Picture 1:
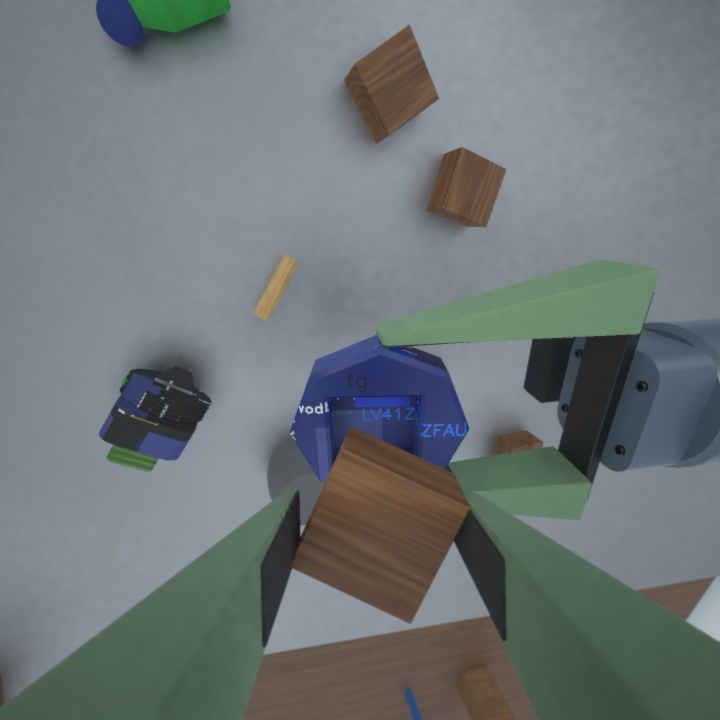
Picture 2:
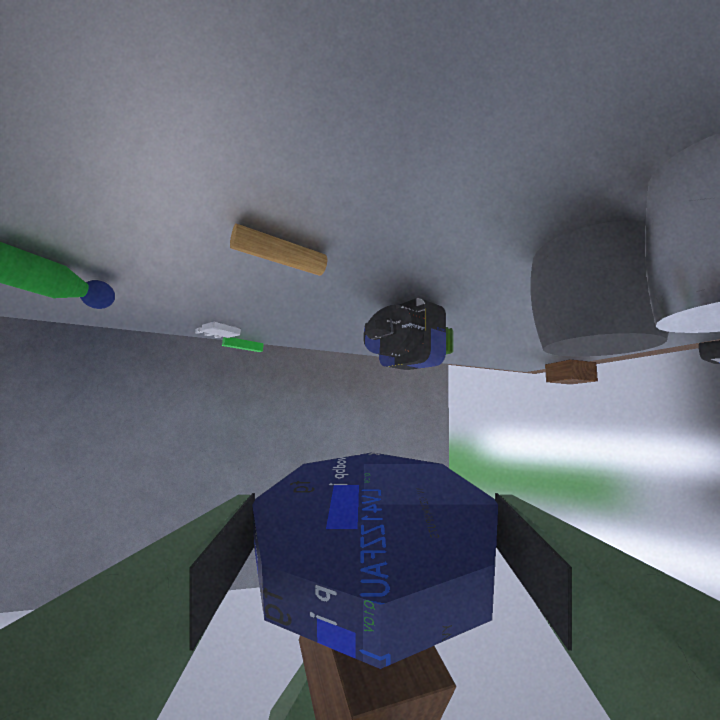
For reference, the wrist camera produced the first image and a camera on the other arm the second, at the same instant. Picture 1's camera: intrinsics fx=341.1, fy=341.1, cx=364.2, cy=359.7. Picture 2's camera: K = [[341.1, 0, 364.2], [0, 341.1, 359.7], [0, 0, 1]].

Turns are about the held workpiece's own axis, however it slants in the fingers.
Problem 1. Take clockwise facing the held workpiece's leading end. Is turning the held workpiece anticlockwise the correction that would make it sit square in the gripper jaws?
No

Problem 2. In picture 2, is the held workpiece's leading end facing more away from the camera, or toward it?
Toward

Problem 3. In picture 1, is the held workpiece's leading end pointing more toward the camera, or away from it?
Away

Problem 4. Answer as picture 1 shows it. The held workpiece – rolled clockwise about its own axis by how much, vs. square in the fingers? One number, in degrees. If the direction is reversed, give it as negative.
25
